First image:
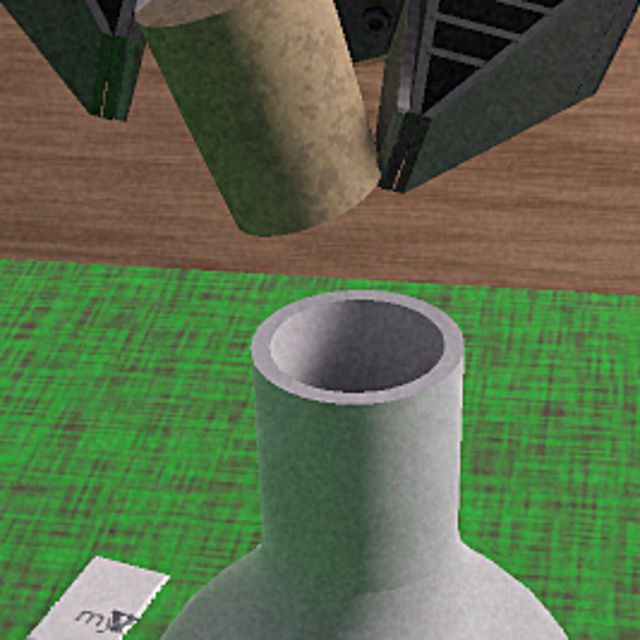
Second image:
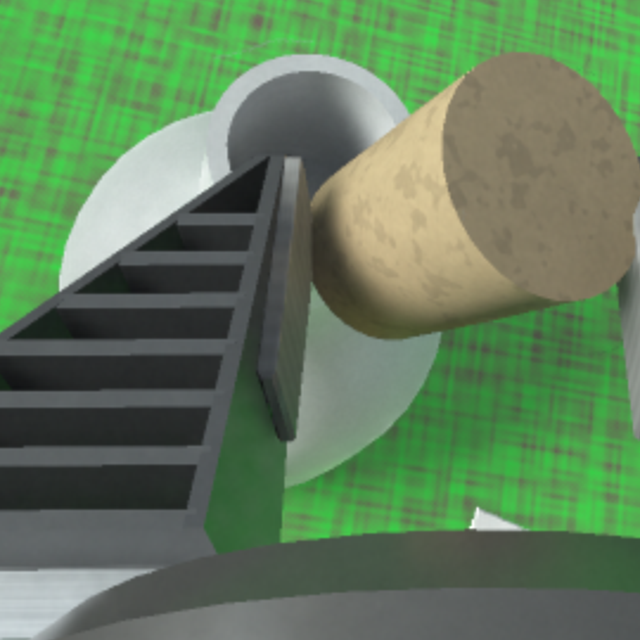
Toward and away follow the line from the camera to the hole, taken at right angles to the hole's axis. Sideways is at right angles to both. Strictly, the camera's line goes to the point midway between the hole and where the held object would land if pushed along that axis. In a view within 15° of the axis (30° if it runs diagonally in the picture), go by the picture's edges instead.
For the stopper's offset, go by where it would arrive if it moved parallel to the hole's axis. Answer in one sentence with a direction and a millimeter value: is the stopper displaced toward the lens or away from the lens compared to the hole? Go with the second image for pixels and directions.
It is displaced 13.6 mm toward the lens.
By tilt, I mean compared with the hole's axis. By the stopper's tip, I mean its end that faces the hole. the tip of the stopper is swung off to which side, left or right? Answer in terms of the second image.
left
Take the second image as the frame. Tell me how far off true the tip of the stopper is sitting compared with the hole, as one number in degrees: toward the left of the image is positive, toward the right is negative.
17°
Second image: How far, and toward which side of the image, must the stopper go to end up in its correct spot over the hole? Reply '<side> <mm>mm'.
left 13.9mm
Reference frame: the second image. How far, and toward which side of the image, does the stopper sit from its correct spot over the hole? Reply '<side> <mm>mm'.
right 13.9mm
